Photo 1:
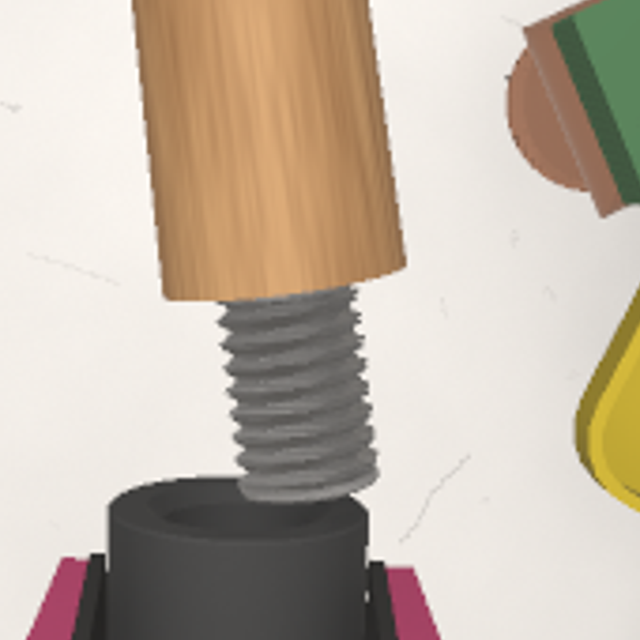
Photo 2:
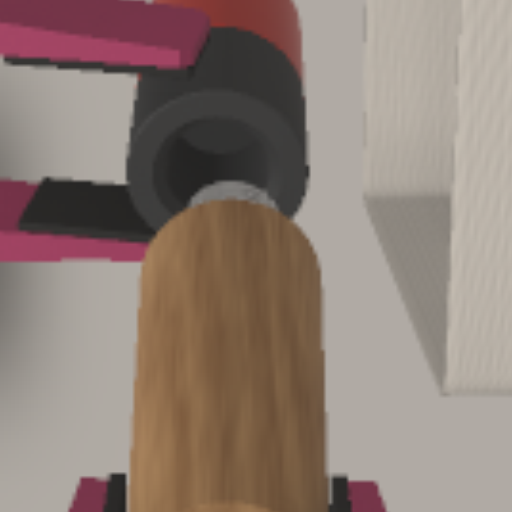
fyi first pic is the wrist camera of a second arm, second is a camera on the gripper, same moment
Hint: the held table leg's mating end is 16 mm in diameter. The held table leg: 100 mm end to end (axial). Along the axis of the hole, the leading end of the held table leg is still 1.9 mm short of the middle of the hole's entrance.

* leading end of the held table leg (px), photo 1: [310, 485]
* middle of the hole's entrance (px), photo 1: [238, 506]
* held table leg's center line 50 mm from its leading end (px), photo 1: [251, 21]
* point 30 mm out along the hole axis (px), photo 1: [244, 229]
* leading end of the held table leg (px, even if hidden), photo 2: [231, 226]
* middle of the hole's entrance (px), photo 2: [217, 175]
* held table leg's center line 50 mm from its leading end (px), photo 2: [229, 369]
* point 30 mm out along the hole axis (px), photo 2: [213, 279]
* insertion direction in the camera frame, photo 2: [0.03, -0.58, 0.82]
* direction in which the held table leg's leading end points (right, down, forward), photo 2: [0.02, -0.45, 0.89]
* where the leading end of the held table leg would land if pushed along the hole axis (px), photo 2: [231, 219]
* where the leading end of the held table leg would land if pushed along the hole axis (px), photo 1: [309, 502]

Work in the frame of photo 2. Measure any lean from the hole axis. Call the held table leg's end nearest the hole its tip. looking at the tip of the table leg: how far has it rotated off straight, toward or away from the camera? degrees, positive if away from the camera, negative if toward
+9°

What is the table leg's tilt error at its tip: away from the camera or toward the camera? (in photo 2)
The tip is off by 9° away from the camera.

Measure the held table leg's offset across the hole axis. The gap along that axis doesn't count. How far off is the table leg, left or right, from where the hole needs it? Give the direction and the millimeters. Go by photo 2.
2 mm right

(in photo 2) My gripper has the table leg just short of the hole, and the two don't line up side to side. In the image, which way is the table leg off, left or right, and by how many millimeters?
Right, 2 mm

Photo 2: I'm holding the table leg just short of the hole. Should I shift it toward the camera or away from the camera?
I should shift it toward the camera.

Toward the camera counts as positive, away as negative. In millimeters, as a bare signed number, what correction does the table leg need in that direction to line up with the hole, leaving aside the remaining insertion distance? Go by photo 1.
2

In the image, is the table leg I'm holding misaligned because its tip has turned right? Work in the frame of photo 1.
Yes
